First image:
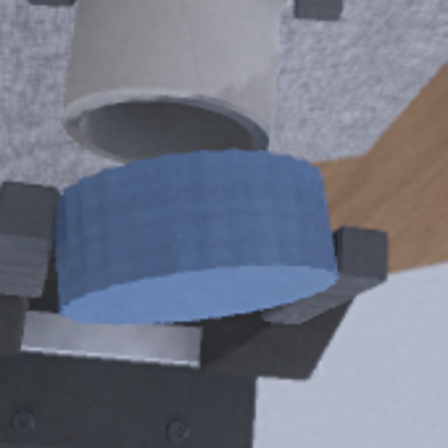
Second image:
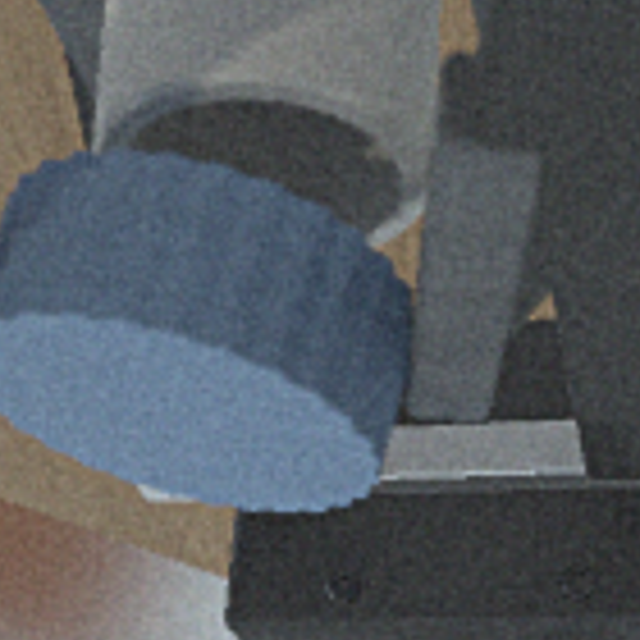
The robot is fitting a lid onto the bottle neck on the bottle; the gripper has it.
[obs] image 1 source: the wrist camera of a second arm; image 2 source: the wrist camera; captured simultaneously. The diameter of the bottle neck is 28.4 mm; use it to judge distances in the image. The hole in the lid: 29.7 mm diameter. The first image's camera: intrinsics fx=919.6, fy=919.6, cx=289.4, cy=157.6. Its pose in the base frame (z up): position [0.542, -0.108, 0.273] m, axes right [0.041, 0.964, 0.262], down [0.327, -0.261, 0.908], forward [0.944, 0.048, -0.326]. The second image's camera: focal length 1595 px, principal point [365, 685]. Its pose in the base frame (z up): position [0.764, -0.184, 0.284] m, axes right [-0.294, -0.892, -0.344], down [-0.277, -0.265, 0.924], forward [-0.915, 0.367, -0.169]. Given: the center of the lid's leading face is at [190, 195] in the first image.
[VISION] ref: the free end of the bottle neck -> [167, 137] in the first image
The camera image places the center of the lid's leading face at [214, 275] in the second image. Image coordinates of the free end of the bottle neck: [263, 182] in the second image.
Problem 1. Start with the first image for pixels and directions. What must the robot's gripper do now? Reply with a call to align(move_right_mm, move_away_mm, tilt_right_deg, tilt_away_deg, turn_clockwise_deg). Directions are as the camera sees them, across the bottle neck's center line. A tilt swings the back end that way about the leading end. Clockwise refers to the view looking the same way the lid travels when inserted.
align(-3.8, 0.7, -11, -1, 0)
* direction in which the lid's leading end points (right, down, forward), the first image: [-0.14, -0.94, 0.31]
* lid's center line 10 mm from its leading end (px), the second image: [182, 384]
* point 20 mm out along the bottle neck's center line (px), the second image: [248, 404]
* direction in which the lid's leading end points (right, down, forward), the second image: [0.23, -0.94, 0.24]
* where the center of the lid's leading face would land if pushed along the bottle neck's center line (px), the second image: [220, 188]
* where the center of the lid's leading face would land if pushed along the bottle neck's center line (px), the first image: [196, 137]
